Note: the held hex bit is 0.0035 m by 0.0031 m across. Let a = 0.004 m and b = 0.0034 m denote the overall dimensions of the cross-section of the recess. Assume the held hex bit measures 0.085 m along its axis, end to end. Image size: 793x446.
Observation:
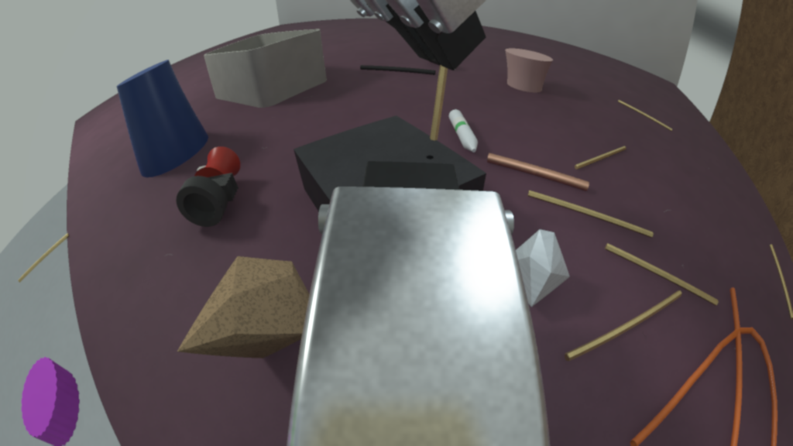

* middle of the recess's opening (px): [429, 157]
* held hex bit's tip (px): [433, 139]
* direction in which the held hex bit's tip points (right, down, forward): [-0.08, 0.78, 0.63]
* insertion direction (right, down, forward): [0.03, 0.71, 0.70]
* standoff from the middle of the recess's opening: 9 mm
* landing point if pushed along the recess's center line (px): [432, 156]
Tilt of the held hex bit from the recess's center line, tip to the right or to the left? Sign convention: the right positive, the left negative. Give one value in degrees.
-5
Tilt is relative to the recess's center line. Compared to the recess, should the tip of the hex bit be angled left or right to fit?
Right.
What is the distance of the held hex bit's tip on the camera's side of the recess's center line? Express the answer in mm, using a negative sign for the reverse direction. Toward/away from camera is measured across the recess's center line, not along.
-1
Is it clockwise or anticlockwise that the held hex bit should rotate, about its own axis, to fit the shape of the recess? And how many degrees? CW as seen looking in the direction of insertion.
Hard to tell from this view: probably between 28 degrees clockwise and 33 degrees anticlockwise. A closer look or another angle would help.
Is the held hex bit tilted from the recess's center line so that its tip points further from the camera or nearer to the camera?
nearer
